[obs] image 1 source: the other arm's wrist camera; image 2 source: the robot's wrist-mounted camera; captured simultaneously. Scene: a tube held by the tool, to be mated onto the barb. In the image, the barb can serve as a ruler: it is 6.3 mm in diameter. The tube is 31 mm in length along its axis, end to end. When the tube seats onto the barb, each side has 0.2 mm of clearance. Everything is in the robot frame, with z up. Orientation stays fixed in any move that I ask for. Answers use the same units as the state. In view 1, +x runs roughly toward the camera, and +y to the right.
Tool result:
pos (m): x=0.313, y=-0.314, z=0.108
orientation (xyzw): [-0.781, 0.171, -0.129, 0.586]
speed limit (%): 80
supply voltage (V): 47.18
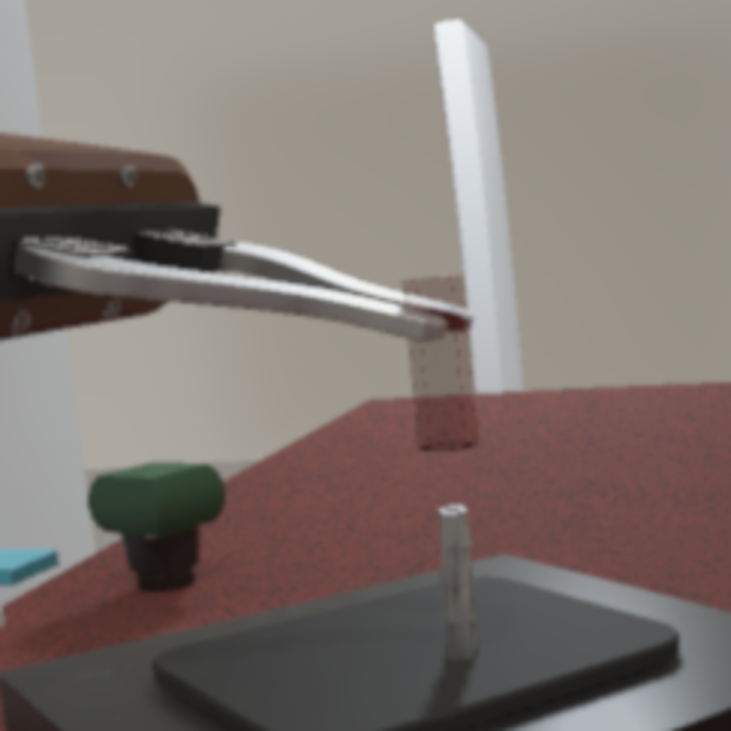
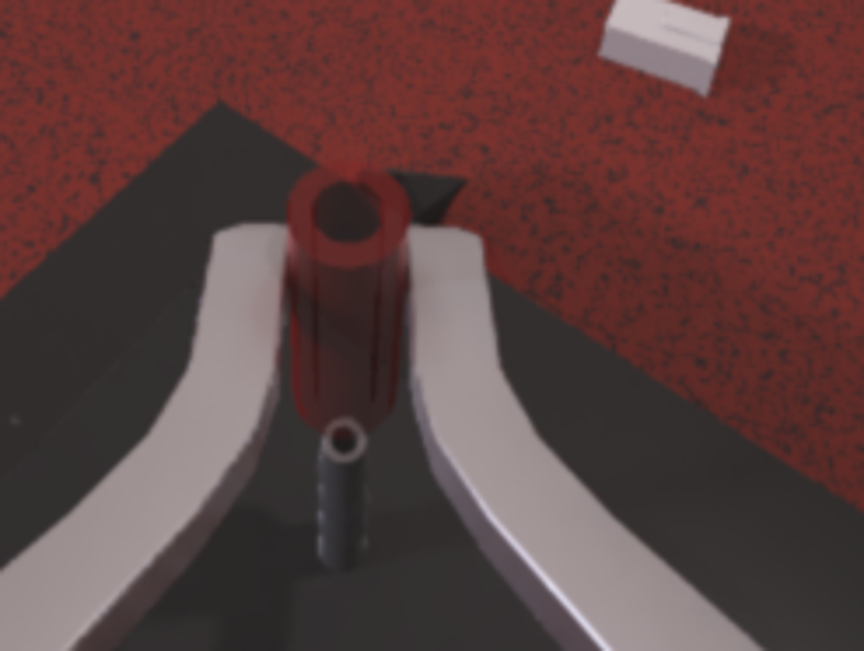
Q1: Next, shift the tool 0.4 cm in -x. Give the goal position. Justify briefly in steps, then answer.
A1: Now at x=0.313, y=-0.314, z=0.108
Move by x=-0.004, y=0.000, z=0.000
x: 0.313 - 0.004 = 0.309
y: -0.314 + 0.000 = -0.314
z: 0.108 + 0.000 = 0.108
Answer: x=0.309, y=-0.314, z=0.108
